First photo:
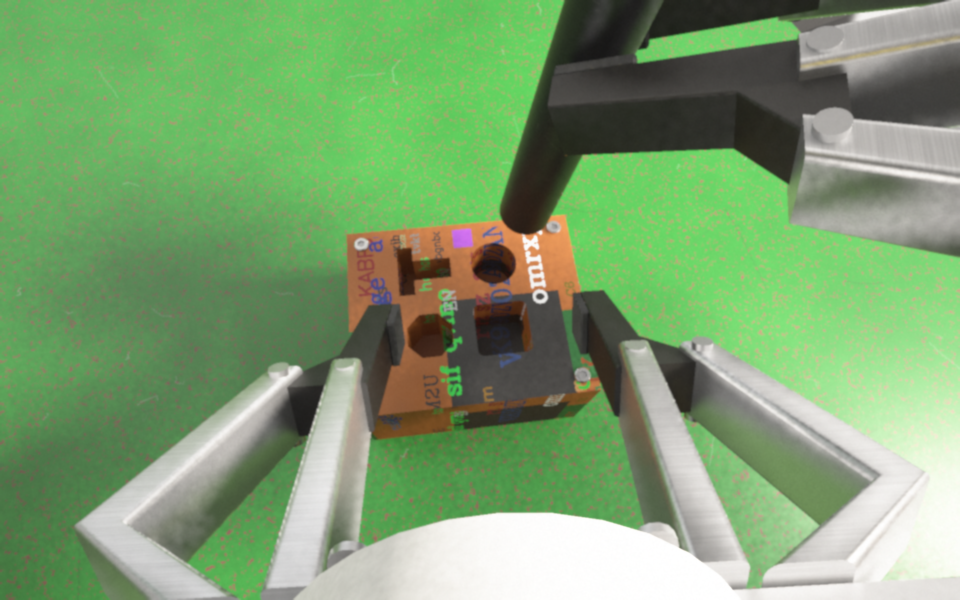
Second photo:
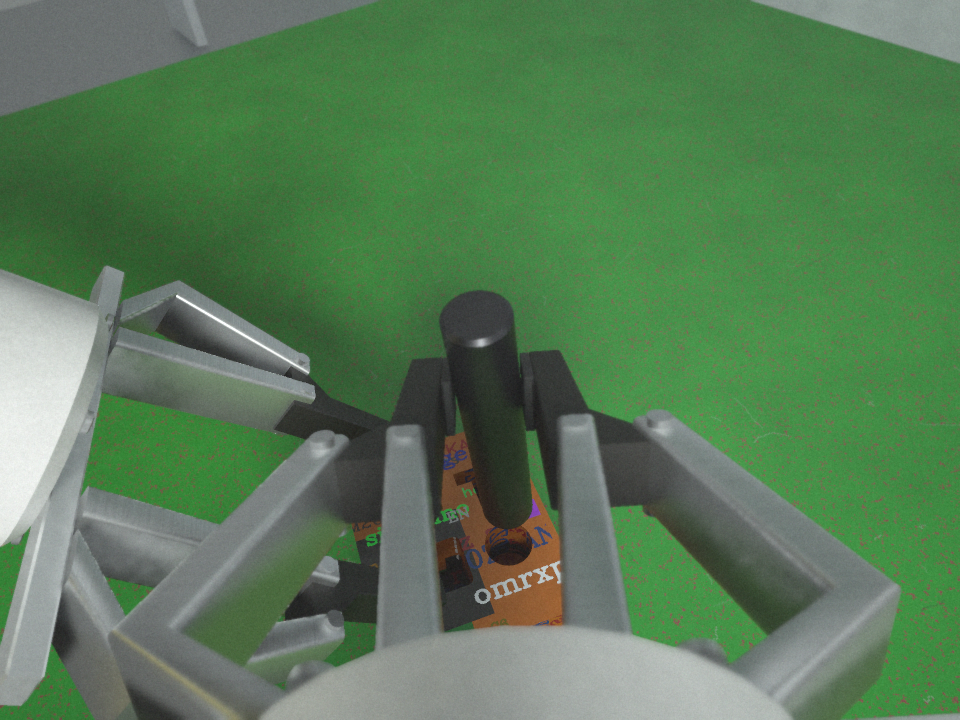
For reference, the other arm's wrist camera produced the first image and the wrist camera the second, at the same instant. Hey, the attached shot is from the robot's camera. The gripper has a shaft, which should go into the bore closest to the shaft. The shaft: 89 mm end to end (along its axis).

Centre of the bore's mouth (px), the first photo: (493, 263)
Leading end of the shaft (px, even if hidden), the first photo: (523, 213)
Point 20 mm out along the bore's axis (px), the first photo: (496, 236)
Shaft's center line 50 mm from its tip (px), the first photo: (568, 105)
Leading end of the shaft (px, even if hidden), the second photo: (507, 506)
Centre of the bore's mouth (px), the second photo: (508, 543)
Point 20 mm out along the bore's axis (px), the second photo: (507, 513)
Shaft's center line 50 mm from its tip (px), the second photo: (493, 419)
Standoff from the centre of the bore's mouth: 37 mm
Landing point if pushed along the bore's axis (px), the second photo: (509, 563)
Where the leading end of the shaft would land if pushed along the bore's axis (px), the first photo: (513, 266)
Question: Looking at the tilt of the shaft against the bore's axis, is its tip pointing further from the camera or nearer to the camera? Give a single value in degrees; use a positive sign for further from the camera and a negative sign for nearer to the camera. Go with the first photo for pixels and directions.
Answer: 4
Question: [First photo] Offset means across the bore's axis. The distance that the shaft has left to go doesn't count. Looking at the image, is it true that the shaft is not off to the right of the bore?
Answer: No
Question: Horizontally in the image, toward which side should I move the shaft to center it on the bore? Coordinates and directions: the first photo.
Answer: The left.
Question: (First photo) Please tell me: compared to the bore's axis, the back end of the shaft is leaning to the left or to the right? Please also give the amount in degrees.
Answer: Right, 6 degrees
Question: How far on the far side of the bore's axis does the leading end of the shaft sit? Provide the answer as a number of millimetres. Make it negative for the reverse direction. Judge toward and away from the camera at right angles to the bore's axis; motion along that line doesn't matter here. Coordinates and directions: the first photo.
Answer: 0
